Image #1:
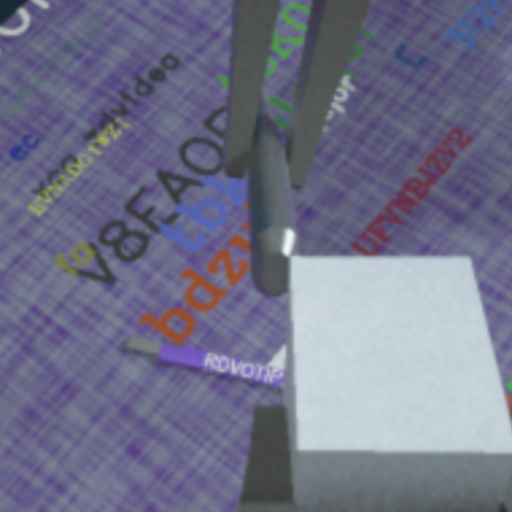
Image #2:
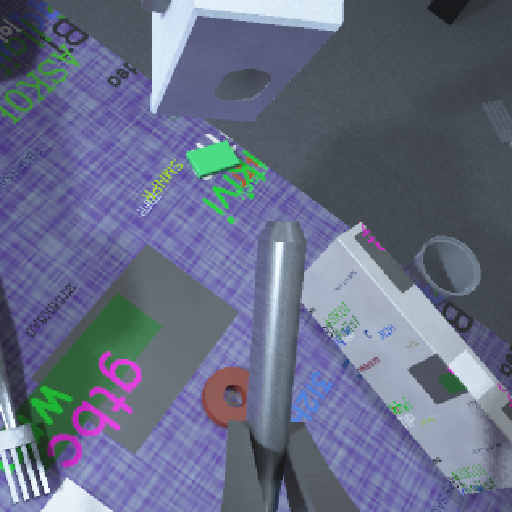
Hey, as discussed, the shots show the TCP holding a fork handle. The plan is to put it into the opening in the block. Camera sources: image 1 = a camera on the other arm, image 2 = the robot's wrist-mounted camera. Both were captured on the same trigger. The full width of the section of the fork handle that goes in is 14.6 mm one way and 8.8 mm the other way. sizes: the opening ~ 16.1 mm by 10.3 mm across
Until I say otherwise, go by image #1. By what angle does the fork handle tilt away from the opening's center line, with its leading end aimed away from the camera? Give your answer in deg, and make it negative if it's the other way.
-11.5

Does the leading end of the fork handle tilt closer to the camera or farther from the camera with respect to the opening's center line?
Closer

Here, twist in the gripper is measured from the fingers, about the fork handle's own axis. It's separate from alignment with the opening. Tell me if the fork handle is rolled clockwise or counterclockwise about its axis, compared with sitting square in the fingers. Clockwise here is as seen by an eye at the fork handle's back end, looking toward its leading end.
Clockwise

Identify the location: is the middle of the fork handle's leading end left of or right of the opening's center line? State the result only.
Left

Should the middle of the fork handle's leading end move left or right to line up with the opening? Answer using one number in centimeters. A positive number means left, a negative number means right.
-1.0
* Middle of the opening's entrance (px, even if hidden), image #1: [342, 375]
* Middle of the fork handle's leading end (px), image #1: [276, 272]
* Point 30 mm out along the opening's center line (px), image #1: [331, 259]
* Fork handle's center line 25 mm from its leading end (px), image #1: [270, 215]
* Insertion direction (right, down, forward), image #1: [-0.02, 0.72, -0.70]
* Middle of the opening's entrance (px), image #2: [242, 86]
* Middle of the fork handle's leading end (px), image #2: [283, 221]
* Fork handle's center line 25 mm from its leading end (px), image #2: [274, 332]
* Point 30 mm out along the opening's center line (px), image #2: [238, 231]
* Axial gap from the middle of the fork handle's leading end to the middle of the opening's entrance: 2.7 cm
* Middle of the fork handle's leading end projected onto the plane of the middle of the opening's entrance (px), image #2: [287, 92]
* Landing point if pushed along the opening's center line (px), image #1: [279, 378]
